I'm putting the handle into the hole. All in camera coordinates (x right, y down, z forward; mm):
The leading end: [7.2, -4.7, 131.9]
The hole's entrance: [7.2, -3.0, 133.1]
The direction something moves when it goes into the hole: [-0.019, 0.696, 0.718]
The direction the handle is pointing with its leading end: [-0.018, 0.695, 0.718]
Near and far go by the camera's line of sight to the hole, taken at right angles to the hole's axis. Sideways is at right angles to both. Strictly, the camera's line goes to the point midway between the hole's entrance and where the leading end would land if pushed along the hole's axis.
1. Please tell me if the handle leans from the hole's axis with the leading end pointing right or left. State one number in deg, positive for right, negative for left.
0

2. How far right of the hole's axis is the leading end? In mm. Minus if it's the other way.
-0.1

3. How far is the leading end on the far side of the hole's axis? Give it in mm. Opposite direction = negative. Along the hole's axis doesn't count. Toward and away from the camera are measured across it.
0.3

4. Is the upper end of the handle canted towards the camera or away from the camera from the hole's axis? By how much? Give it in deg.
0 degrees
